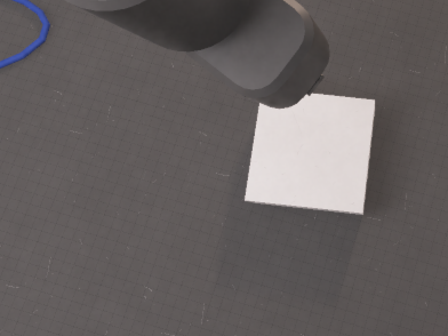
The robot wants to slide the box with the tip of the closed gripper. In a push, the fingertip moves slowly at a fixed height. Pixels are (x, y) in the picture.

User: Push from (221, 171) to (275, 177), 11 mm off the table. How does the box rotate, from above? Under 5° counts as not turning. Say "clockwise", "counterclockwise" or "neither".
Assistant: counterclockwise

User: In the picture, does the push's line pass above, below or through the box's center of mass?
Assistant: Below it

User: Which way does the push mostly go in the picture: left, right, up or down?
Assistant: right
